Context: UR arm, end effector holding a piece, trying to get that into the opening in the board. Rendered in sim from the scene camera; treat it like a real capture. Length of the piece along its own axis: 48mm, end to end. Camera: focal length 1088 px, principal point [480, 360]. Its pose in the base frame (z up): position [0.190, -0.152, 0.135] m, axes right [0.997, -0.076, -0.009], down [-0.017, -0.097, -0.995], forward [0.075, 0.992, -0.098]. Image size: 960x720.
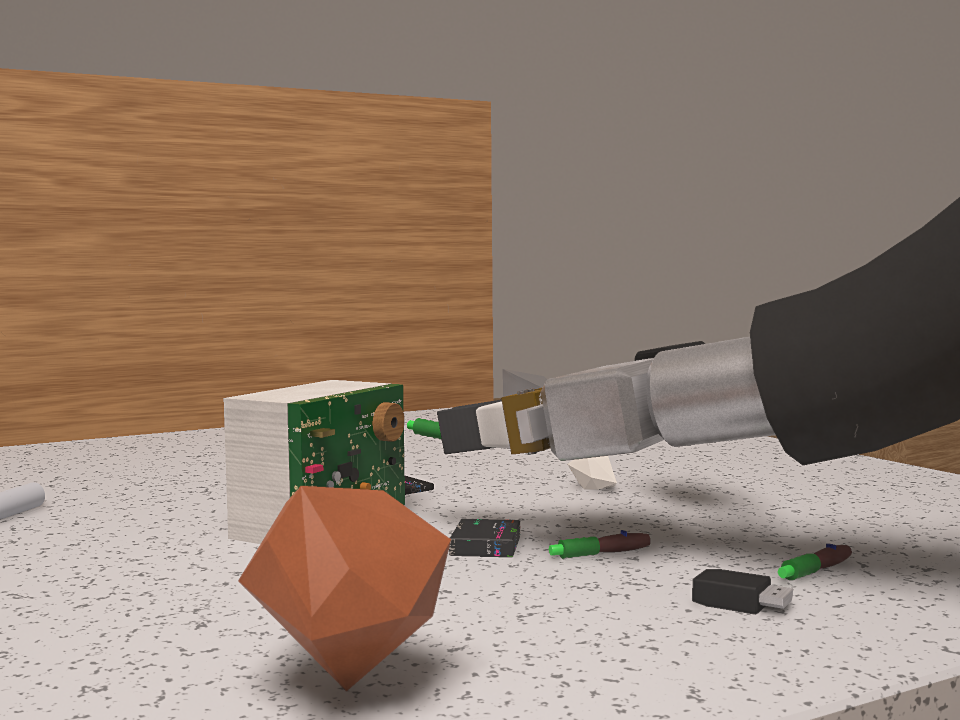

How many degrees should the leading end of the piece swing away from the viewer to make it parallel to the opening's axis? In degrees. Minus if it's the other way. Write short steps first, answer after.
If it were straight, the piece would be seen about 56° from end-on
It's seen about 53° from end-on
Its rear end leans 56 - 53 = 3° toward the viewer, so its leading end points away from the viewer
Final answer: -3

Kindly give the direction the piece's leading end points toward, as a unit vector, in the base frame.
[-0.78, 0.62, 0.08]

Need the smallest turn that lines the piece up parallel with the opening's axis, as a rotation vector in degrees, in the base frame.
[-2, -4, 4]

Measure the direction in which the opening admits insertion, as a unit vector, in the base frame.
[-0.82, 0.57, 0.00]
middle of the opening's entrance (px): [394, 422]
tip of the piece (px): [409, 424]
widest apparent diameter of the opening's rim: 10 px
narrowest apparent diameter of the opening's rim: 6 px
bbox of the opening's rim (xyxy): [391, 417, 397, 427]
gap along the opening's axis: 9.1 mm
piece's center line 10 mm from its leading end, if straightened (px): [426, 426]
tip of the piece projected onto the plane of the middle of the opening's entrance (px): [394, 423]
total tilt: 6°
